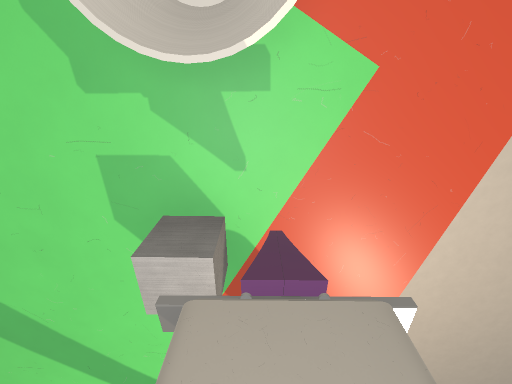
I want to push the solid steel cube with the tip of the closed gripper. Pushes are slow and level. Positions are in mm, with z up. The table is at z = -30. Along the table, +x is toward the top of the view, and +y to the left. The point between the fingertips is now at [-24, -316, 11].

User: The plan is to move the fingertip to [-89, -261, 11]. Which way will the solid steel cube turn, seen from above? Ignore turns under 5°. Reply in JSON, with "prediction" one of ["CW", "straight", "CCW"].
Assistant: {"prediction": "CW"}

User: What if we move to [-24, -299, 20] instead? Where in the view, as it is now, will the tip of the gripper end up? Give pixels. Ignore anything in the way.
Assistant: [250, 243]

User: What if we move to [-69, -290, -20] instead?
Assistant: [243, 257]
